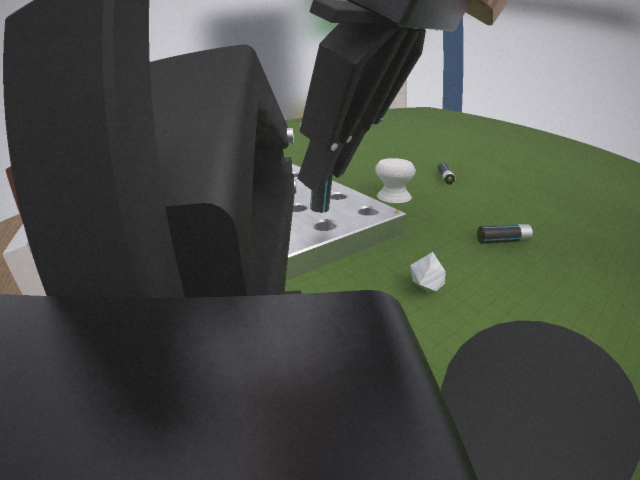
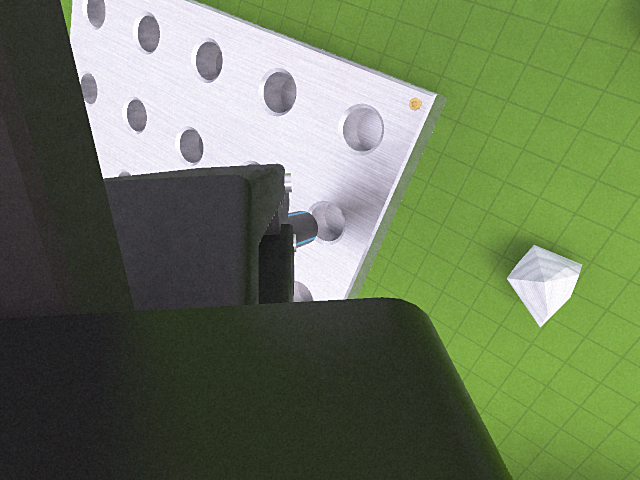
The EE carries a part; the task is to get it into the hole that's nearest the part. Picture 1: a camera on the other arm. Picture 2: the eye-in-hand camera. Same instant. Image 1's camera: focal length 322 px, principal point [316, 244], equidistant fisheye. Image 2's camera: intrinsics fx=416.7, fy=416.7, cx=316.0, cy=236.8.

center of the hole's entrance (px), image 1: [324, 224]
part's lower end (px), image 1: [319, 209]
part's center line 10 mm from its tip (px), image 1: [320, 196]
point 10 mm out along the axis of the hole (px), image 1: [324, 212]
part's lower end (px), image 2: [302, 227]
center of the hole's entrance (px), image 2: [325, 223]
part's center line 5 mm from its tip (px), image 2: [297, 229]
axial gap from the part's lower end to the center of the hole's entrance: 11.9 mm
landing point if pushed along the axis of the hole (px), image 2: [316, 222]
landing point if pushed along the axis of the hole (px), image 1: [320, 223]

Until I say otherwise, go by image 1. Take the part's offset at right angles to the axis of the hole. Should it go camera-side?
Yes.

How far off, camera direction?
2.5 mm too far from the camera.

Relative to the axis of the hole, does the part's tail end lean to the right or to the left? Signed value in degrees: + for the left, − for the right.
-8

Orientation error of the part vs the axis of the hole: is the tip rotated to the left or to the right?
left
